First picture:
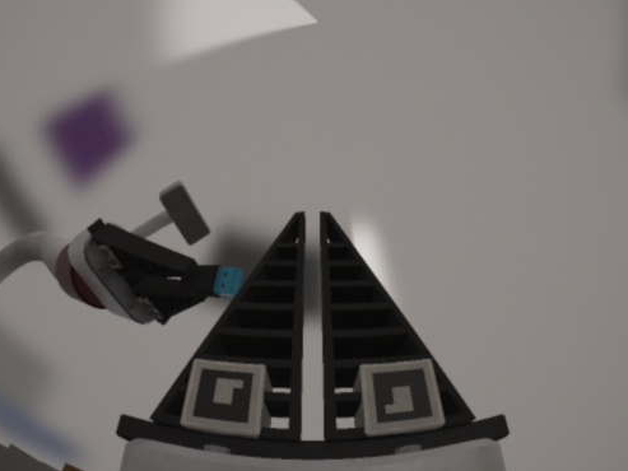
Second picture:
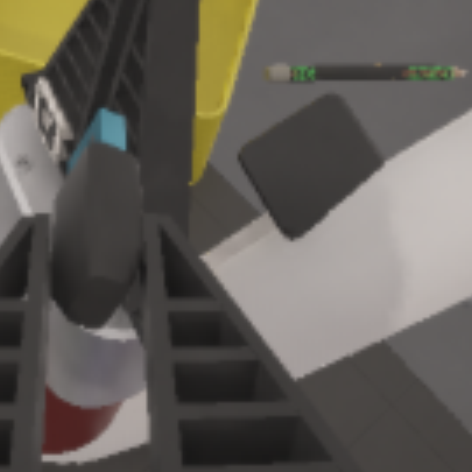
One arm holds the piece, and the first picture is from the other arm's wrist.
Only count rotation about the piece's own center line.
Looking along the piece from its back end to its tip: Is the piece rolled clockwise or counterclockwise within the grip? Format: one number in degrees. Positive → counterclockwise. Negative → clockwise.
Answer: -27

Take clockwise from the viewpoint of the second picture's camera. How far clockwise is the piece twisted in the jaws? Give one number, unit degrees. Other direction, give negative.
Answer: 27

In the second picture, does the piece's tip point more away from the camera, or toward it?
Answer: Away
